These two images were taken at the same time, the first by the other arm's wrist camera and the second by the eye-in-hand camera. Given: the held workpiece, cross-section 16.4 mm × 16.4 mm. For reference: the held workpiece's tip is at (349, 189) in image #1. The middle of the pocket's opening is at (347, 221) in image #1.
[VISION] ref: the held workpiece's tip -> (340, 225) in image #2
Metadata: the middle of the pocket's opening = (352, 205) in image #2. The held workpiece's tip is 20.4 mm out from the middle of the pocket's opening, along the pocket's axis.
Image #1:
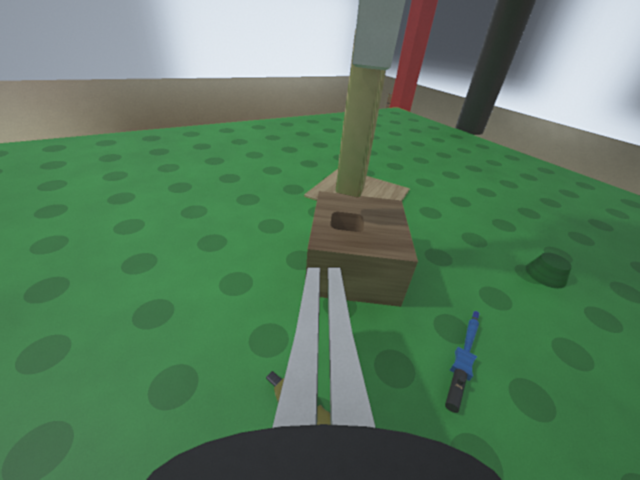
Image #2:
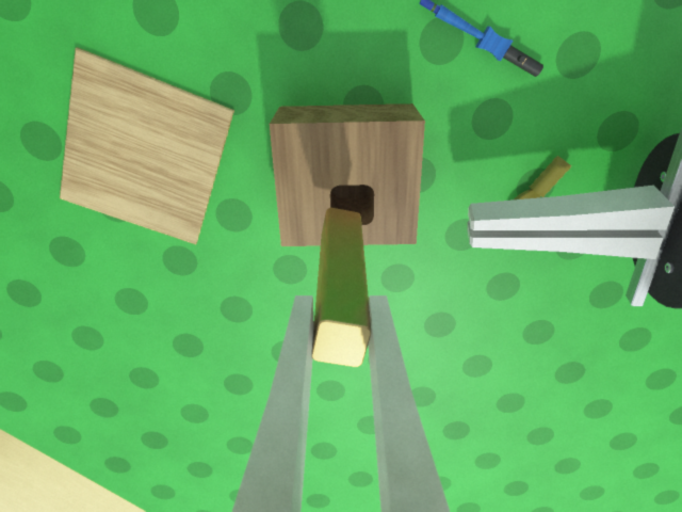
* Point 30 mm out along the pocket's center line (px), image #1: (353, 180)
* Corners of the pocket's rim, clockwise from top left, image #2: (329, 185), (374, 184), (373, 225), (331, 225)
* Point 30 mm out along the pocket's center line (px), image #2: (353, 232)
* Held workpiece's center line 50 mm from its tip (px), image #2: (340, 283)
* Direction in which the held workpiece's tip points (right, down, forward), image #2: [0.00, -0.49, 0.87]
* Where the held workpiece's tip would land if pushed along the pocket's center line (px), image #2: (341, 208)
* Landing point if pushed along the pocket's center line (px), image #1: (345, 216)
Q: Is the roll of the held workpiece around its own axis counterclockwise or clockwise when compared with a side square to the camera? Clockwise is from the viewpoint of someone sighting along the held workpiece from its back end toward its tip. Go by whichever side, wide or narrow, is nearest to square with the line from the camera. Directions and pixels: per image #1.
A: Clockwise
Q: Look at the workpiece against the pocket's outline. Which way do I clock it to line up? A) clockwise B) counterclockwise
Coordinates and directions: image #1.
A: B
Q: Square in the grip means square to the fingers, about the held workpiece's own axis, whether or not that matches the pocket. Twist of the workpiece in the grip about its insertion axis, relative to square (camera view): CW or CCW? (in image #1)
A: CW
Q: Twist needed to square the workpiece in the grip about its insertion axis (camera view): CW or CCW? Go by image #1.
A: CCW
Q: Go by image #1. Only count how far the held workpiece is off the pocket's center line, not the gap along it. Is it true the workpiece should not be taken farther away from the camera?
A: Yes
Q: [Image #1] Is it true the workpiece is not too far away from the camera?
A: No
